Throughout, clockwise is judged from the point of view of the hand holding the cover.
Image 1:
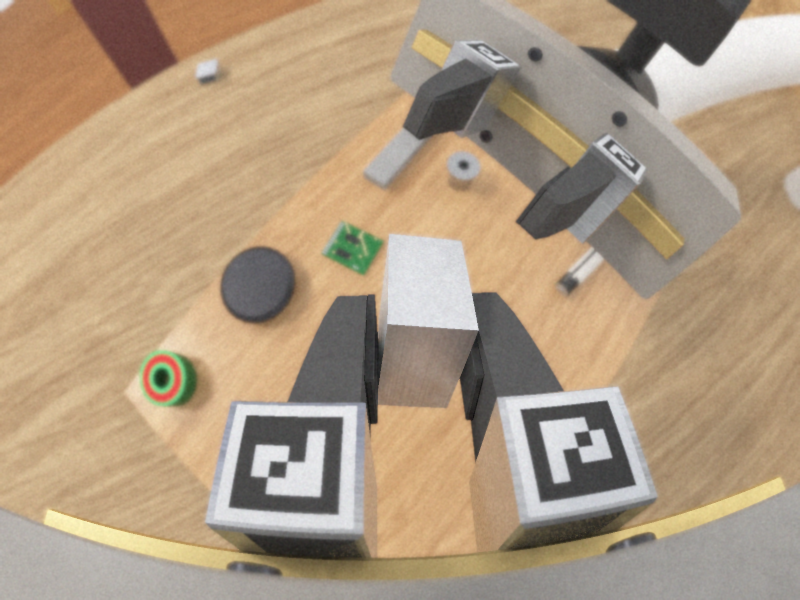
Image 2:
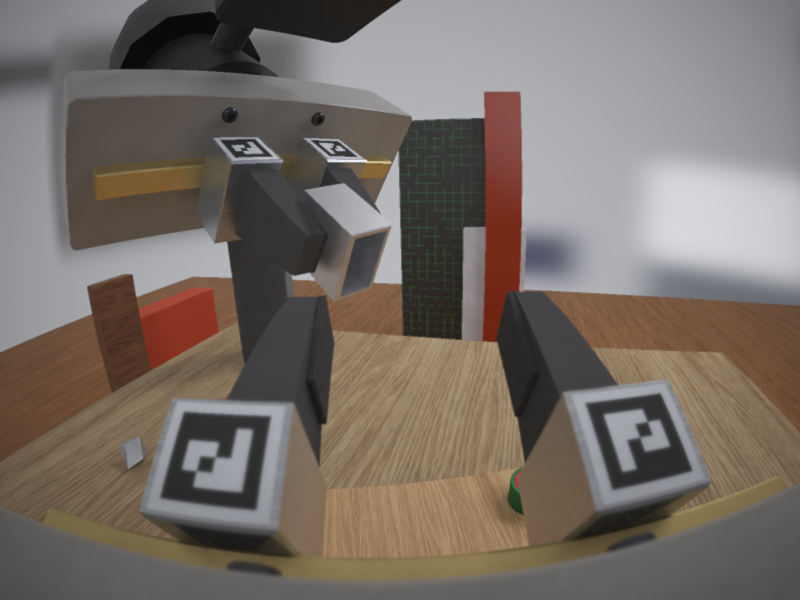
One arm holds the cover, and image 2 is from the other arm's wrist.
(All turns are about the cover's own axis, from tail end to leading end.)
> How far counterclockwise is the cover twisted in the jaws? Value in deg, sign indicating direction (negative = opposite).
-7

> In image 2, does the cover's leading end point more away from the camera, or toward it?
Toward
